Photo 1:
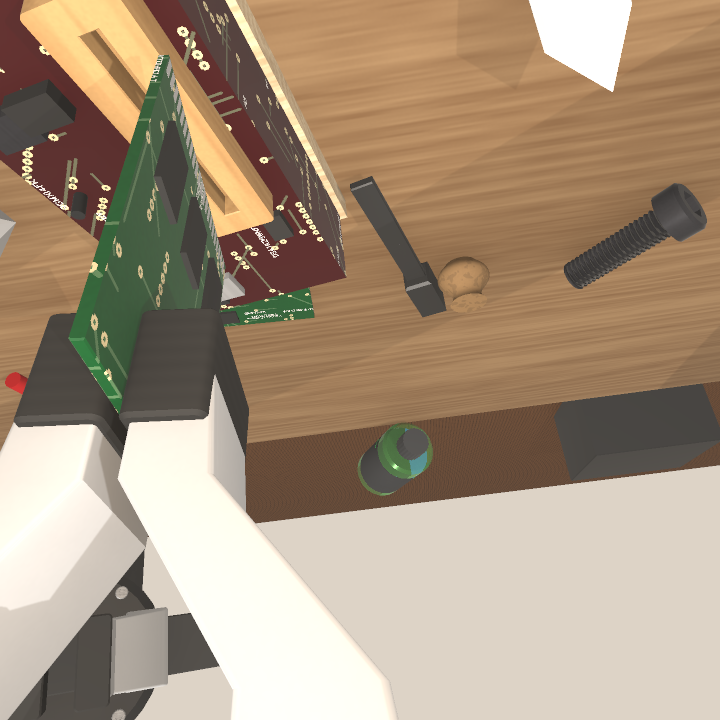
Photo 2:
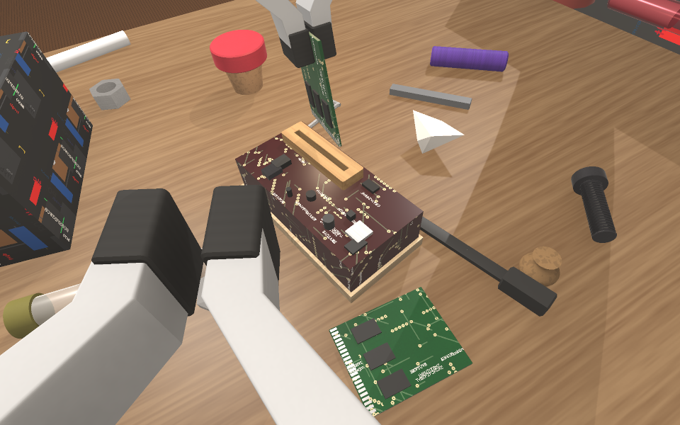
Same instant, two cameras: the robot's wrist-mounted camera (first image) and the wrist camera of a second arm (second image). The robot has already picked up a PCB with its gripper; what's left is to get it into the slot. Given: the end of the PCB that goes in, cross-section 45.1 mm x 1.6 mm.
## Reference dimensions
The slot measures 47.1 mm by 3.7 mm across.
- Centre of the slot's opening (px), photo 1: (173, 140)
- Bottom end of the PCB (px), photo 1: (197, 178)
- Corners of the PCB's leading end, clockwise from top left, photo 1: (159, 56), (169, 56), (225, 264), (217, 265)
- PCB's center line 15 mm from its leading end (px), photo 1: (187, 233)
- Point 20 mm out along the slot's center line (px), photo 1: (169, 221)
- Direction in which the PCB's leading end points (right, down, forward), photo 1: [-0.05, -0.81, 0.59]
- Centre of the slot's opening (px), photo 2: (320, 149)
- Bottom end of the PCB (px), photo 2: (325, 128)
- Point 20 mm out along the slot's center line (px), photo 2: (316, 121)
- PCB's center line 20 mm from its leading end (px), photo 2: (318, 96)
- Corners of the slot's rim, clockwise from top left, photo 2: (294, 132), (299, 129), (348, 167), (343, 170)
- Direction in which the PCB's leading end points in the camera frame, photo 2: [0.17, 0.71, 0.68]
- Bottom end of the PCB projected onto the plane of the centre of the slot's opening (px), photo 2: (327, 144)
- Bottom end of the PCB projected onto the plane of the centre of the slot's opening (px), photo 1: (199, 131)

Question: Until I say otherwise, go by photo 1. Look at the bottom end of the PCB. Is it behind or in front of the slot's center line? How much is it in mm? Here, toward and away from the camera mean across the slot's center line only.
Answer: 3.1 mm in front

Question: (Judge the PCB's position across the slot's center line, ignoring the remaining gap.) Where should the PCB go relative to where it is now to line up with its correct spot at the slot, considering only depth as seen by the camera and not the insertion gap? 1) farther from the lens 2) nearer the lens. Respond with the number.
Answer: 1

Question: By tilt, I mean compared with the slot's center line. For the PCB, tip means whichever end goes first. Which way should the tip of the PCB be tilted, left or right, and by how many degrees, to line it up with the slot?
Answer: Left, 6 degrees

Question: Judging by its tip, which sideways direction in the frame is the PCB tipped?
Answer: Right

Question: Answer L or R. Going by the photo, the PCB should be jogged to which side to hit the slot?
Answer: L

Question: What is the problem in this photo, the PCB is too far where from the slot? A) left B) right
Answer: B

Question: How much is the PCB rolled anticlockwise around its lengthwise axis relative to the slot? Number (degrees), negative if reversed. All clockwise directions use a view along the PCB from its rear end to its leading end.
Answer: -18

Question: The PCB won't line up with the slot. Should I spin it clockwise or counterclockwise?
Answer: Spin it 18° counterclockwise.

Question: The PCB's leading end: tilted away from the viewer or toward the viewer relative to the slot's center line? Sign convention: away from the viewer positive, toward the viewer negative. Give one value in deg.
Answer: +9

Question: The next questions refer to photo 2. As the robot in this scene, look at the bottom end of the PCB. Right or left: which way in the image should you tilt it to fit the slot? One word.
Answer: left

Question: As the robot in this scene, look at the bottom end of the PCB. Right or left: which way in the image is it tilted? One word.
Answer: right
